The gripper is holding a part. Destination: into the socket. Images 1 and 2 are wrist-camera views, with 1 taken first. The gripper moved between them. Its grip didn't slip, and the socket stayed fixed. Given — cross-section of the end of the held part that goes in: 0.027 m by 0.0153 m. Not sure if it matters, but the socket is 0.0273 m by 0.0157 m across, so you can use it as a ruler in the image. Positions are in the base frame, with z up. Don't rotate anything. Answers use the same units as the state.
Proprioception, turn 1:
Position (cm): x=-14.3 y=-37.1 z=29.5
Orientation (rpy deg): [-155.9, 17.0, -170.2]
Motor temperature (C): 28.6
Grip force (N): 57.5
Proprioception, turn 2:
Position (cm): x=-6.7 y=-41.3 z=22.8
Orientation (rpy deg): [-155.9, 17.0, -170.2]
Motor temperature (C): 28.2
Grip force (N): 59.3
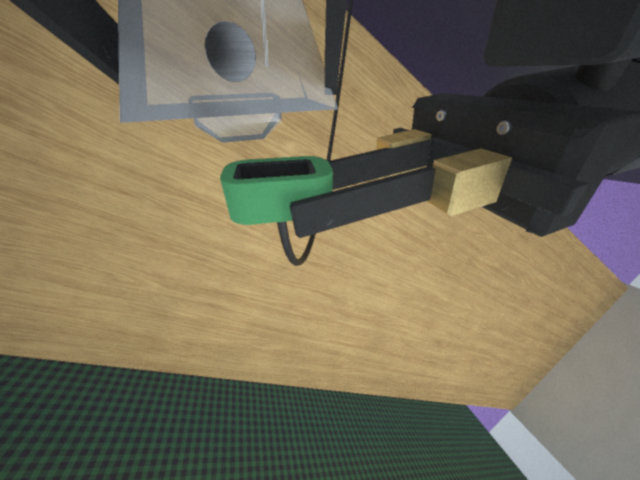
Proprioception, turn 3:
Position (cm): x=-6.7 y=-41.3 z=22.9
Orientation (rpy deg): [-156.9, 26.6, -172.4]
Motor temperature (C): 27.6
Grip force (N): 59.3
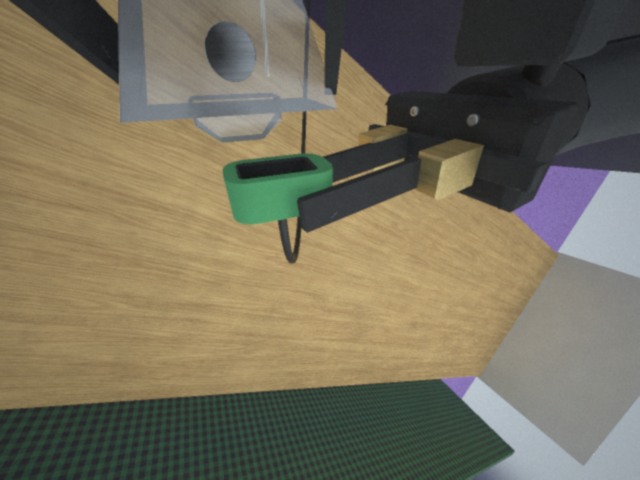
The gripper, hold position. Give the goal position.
x=-6.7 y=-41.3 z=22.9
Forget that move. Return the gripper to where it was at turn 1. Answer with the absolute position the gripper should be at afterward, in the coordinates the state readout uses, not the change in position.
x=-14.3 y=-37.1 z=29.5
